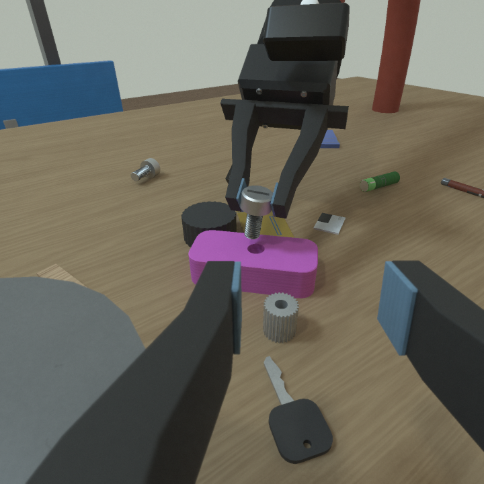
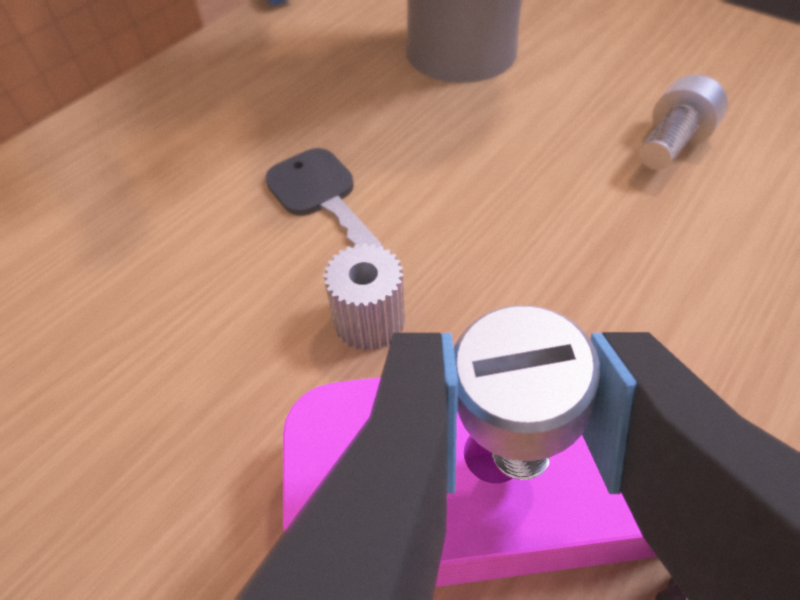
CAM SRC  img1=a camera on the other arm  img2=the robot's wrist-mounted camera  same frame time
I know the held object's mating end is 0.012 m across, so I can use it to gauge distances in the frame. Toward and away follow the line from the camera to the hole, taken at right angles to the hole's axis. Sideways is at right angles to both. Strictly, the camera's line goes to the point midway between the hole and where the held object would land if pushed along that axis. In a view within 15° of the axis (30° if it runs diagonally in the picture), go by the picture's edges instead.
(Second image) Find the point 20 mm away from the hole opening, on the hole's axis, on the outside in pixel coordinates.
x=504, y=415
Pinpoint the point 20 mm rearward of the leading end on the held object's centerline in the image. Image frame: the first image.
x=255, y=213
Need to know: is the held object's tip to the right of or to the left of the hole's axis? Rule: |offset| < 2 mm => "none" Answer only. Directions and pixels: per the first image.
Left
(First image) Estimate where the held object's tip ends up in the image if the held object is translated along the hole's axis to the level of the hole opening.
x=251, y=245
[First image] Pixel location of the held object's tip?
x=251, y=235
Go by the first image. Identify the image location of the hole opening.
x=256, y=248
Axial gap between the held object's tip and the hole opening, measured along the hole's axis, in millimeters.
9.3 mm
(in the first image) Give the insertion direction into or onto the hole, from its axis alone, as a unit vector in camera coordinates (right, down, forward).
[0.01, 0.83, 0.56]
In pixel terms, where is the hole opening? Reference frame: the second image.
x=493, y=453
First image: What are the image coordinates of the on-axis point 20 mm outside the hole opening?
x=256, y=226
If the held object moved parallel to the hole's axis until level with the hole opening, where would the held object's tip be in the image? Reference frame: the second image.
x=515, y=468
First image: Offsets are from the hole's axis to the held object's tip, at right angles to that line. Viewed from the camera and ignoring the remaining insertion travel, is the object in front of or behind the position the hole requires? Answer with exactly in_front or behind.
behind
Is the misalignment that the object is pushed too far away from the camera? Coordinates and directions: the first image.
Yes
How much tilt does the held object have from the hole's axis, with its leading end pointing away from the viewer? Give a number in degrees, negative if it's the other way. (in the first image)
3
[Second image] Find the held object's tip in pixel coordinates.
x=520, y=452
